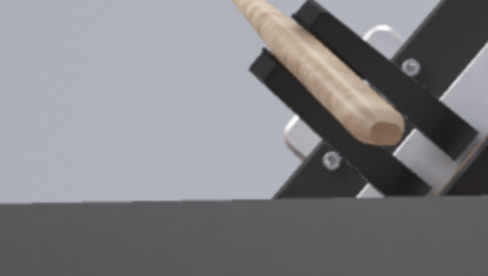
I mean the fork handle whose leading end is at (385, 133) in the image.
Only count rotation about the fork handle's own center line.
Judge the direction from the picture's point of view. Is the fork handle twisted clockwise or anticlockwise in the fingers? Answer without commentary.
anticlockwise
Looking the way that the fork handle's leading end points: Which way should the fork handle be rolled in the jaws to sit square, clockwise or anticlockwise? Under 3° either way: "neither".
anticlockwise
